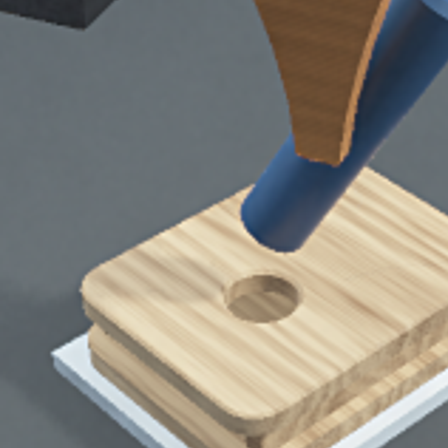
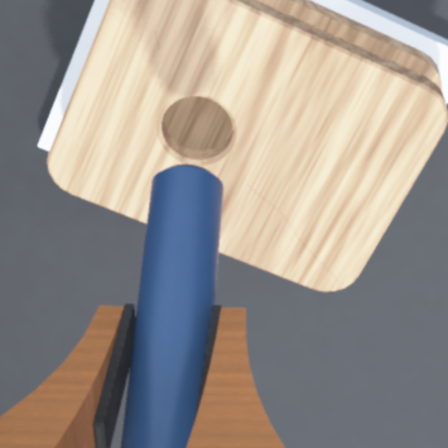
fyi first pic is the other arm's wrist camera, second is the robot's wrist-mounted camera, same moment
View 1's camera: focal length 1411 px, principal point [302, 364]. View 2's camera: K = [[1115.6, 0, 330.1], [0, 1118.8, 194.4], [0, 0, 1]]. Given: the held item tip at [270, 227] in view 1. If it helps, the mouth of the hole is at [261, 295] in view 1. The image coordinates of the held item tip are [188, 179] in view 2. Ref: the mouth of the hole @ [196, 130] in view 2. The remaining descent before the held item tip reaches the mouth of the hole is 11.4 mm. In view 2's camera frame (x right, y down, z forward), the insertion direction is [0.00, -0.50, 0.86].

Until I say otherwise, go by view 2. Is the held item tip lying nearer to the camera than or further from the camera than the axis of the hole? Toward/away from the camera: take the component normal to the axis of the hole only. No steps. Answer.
Further
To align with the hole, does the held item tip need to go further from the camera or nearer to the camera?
Nearer
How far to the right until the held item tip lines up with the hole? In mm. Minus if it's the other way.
-0.3
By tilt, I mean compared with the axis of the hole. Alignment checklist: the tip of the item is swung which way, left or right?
left
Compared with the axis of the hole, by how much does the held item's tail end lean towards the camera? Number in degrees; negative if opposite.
-28
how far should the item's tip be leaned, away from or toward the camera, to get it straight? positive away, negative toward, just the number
+28°
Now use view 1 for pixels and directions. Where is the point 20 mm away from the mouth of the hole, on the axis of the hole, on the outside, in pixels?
[260, 167]
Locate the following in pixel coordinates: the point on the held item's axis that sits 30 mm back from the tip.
[389, 66]
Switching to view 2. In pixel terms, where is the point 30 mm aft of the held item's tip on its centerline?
[167, 400]
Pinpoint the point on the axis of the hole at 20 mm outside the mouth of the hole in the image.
[179, 205]
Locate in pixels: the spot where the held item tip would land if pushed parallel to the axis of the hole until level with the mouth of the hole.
[197, 138]
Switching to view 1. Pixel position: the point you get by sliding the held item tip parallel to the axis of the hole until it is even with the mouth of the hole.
[270, 297]
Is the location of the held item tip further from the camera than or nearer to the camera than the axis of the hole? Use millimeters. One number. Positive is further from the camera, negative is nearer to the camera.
-0.5
